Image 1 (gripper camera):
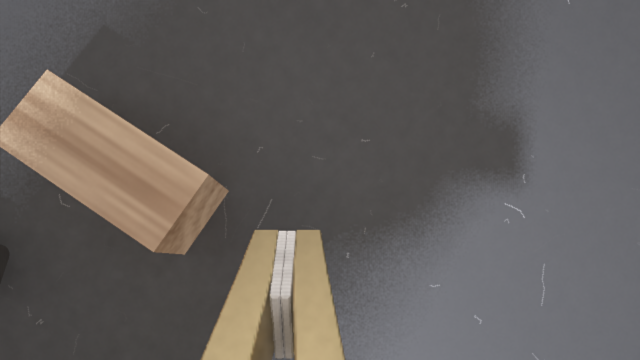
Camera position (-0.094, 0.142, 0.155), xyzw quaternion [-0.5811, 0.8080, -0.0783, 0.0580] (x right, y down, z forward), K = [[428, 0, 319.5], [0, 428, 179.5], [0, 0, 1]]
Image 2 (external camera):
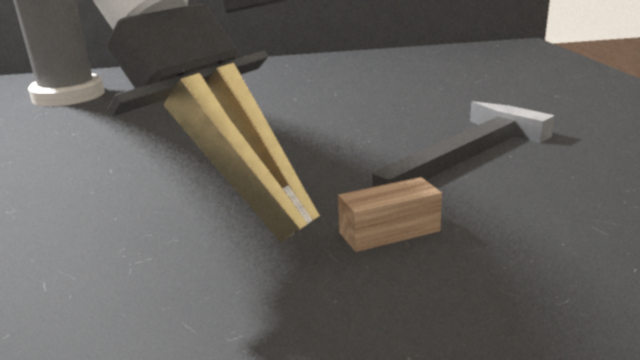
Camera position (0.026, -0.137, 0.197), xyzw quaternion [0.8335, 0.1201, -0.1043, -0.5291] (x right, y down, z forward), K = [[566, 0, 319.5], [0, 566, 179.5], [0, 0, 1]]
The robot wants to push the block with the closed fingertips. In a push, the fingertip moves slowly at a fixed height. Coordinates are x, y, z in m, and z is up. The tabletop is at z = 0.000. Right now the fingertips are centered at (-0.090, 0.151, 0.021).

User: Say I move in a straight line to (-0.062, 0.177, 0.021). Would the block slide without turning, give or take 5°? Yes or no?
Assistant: Yes

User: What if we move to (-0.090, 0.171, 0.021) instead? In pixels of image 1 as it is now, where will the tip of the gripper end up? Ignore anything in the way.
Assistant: (226, 281)

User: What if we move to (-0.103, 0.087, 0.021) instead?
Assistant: (496, 234)

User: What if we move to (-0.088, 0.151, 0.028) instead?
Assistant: (283, 254)
